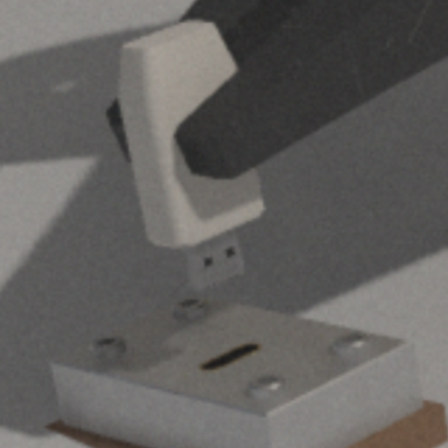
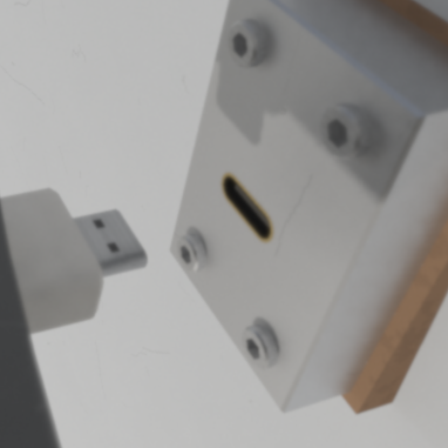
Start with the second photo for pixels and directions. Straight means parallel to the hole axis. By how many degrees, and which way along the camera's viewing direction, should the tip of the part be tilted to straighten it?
1.7° toward the camera
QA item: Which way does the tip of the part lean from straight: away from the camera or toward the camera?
The tip leans 1.7° away from the camera.
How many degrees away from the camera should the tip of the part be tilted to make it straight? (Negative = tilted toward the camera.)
-1.7°
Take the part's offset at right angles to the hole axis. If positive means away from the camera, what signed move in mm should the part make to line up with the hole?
-4.5 mm
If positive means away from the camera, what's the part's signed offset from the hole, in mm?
+4.5 mm
